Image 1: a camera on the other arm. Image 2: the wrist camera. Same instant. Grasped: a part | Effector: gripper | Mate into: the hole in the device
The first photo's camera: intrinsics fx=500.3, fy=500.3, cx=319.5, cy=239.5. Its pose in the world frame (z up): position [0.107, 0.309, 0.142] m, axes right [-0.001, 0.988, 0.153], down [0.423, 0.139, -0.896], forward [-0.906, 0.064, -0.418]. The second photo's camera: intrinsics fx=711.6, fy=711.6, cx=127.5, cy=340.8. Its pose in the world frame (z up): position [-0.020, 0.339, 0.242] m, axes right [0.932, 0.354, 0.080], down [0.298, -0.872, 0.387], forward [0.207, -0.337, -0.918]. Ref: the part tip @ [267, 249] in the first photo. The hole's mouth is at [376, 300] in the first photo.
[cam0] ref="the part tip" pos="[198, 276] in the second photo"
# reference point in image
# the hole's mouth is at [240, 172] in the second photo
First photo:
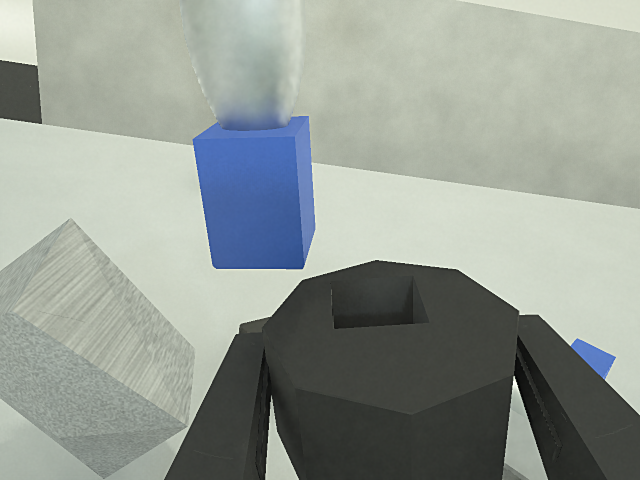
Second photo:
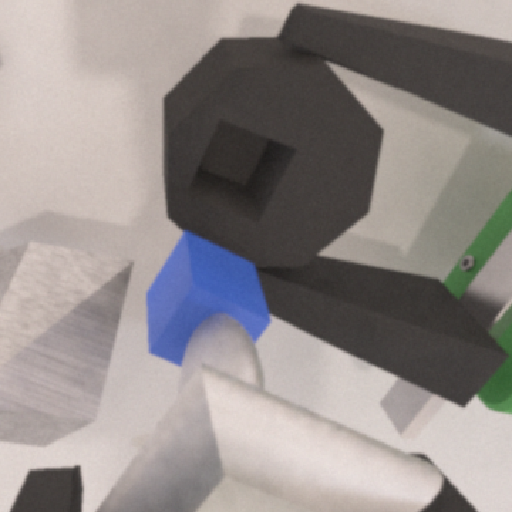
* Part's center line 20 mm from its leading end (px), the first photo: [257, 147]
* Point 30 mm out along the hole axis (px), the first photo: [371, 152]
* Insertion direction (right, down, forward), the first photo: [0.08, 0.90, 0.42]
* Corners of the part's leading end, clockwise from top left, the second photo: [185, 230], [250, 262], [211, 319], [148, 290]
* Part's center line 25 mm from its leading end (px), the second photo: [209, 341]
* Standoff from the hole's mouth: 12.0 mm
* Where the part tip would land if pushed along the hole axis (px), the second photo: [194, 250]
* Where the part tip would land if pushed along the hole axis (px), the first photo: [275, 303]
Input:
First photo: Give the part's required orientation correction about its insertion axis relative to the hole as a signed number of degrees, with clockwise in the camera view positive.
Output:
-7°
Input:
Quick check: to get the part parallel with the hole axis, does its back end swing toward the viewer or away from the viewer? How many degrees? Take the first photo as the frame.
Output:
0°
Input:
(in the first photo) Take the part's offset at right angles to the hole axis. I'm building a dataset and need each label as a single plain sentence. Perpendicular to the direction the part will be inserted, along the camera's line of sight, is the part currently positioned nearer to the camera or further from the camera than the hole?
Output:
It is positioned further from the camera.
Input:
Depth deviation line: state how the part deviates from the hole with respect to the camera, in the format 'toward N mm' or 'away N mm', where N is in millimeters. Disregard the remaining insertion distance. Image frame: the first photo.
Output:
away 2.1 mm
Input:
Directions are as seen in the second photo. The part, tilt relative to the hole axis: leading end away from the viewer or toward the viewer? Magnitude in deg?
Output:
1° away
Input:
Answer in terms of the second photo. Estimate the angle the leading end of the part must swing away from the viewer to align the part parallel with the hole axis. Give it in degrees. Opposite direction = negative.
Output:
-1
